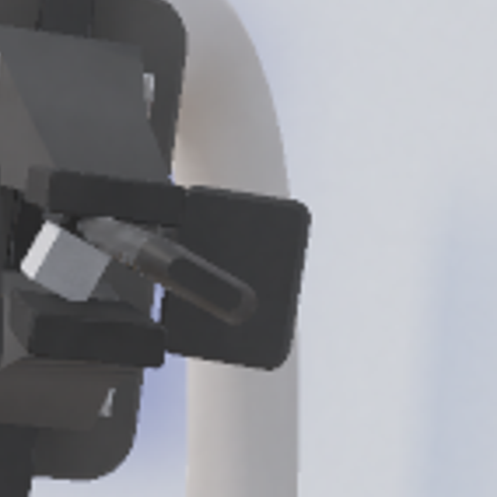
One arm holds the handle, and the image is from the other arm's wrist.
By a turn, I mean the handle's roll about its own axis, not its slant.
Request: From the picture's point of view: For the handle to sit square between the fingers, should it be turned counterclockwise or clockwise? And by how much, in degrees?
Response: Counterclockwise, 23°

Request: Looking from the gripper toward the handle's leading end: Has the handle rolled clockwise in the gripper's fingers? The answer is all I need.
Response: No

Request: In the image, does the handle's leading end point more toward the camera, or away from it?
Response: Toward

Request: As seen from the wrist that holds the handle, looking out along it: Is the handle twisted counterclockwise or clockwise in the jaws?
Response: Counterclockwise

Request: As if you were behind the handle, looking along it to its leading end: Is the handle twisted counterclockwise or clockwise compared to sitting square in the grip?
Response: Counterclockwise
